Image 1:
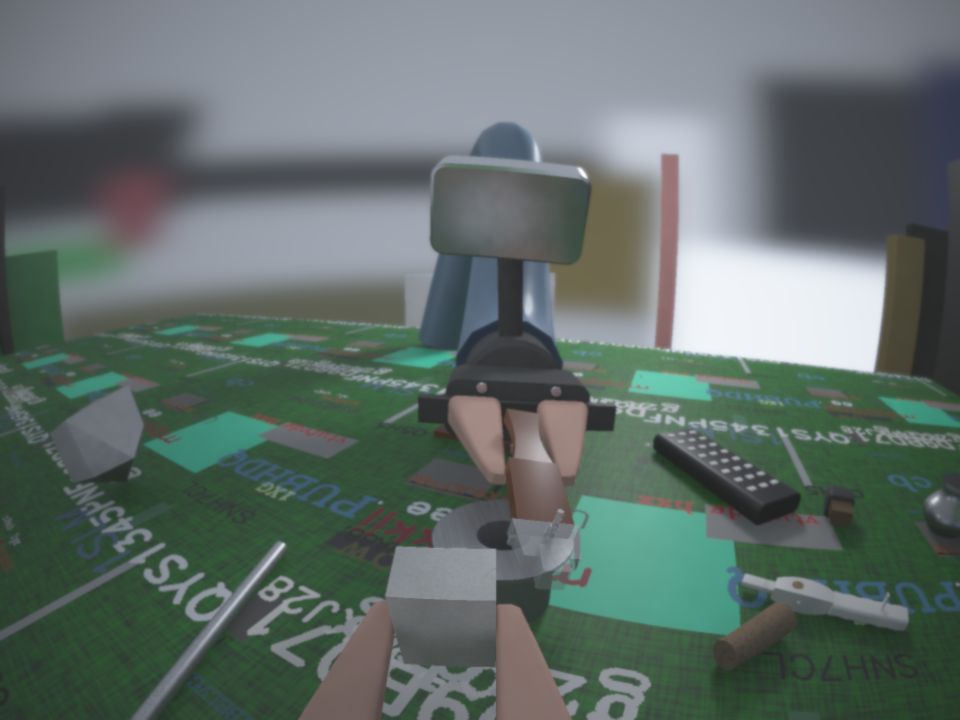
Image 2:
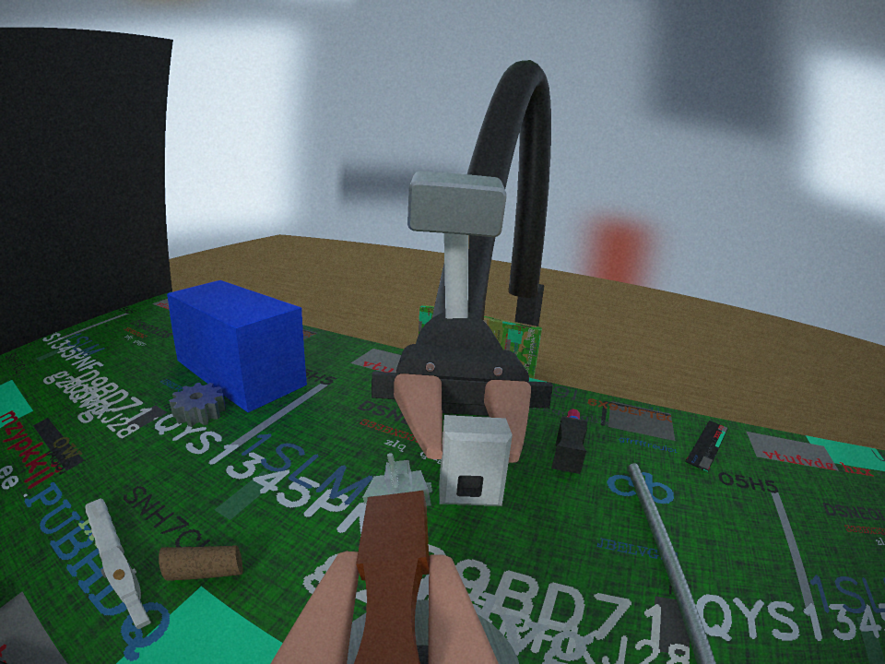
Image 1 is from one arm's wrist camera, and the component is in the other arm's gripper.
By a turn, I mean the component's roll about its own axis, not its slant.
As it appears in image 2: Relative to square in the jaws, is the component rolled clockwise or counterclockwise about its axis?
counterclockwise

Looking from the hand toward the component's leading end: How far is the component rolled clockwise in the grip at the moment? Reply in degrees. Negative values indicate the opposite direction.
-9
